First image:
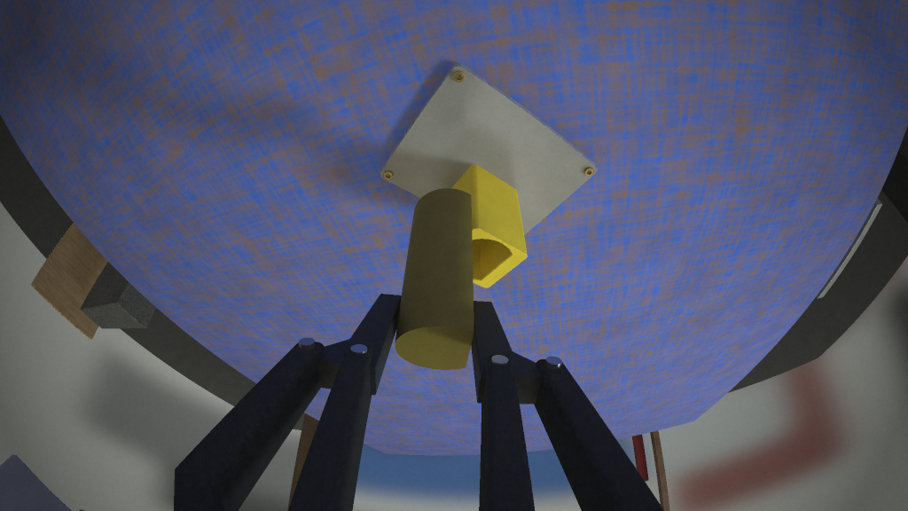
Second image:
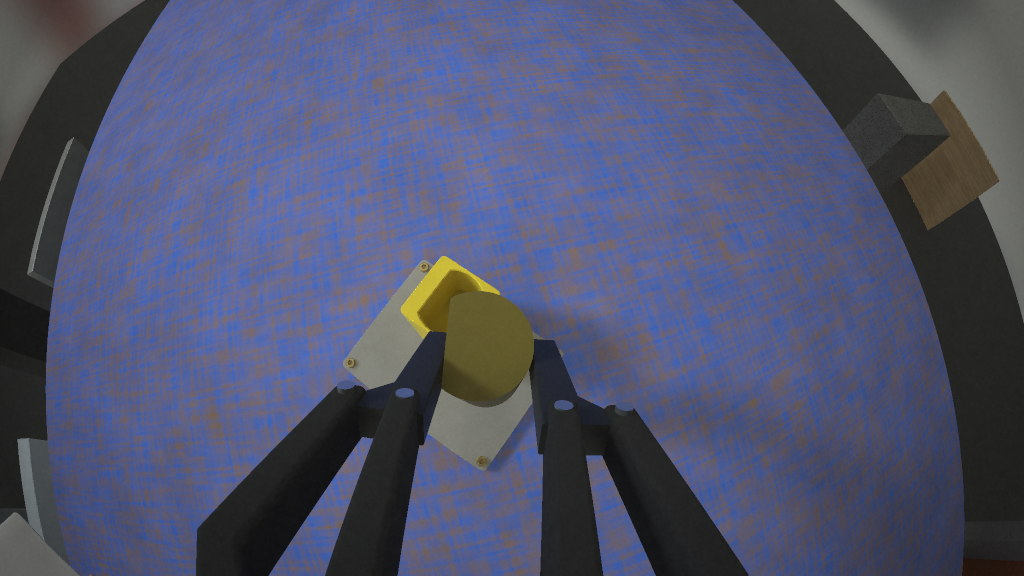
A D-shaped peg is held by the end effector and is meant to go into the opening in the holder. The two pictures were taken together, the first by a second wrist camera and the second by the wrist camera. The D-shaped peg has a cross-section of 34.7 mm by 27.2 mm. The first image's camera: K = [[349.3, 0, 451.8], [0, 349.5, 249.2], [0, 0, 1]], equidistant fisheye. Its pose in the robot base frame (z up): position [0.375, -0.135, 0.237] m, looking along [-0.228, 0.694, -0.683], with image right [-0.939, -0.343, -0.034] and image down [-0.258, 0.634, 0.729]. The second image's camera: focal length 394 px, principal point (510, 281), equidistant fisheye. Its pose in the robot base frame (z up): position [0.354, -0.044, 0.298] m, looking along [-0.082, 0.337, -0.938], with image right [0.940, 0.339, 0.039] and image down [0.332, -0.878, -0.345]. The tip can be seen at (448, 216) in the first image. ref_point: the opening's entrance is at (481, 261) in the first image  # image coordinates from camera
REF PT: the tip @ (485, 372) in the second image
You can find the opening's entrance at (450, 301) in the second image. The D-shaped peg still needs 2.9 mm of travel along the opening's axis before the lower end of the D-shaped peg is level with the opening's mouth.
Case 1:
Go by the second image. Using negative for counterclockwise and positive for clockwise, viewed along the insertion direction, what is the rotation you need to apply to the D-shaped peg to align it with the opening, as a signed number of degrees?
+30°
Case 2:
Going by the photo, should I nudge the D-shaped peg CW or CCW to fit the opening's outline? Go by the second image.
Nudge it 30° CW.
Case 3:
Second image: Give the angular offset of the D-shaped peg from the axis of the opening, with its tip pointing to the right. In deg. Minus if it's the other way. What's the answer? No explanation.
1
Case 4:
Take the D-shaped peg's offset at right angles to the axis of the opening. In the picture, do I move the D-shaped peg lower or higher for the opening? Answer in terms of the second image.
Move it higher in the picture.
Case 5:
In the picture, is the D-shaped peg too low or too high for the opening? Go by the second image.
It's too low in the picture.
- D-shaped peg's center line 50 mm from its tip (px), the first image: (444, 298)
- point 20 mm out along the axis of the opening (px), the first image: (482, 288)
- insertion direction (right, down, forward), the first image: [0.03, -0.73, 0.68]
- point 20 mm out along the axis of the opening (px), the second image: (445, 289)
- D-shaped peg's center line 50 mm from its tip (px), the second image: (480, 356)
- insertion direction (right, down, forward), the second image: [-0.04, 0.34, 0.94]
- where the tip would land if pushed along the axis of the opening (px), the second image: (485, 372)
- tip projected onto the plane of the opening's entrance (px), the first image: (448, 212)
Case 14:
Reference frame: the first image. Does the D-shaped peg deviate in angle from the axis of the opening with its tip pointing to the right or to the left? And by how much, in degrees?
left, 1°
